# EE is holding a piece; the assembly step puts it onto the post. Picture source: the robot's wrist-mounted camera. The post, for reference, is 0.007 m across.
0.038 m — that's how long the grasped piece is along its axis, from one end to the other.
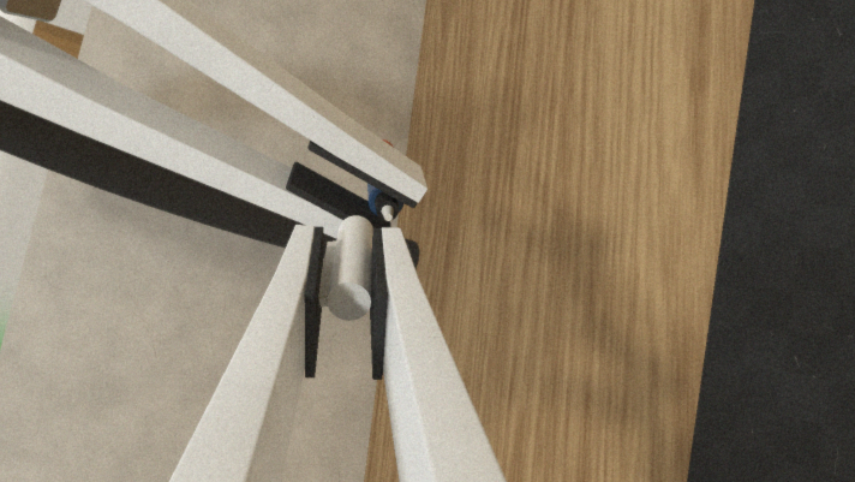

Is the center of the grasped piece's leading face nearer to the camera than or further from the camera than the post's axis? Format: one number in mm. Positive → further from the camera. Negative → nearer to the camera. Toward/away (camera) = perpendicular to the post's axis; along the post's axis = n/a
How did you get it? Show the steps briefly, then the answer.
Leading end at (356, 231), post at (388, 217)
Gap along the axis ≈ 1.9 mm
Pushed straight on, it lands at (356, 228)
Its miss has a component of 9.2 px further from the camera
Scale that way ≈ 3.34 px/mm
Offset = 9.2 / 3.34 = 2.8 mm
=> 2.8
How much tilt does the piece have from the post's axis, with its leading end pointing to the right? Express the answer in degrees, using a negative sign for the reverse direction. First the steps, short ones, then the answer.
Leading end at (356, 231)
30 mm back along its center line: (350, 283)
If it were straight, that would be at (356, 283)
The difference has a component of 5.4 px to the left
At about 4.34 px/mm, that's 5.4 / 4.34 = 1.2 mm
Its back end leans asin(1.2 / 30) = 2° that way, so its leading end points to the right
=> 2
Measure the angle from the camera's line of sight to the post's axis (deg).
22°
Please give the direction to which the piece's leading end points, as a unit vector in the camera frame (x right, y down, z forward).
[0.04, -0.43, 0.90]
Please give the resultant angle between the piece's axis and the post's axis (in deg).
2°
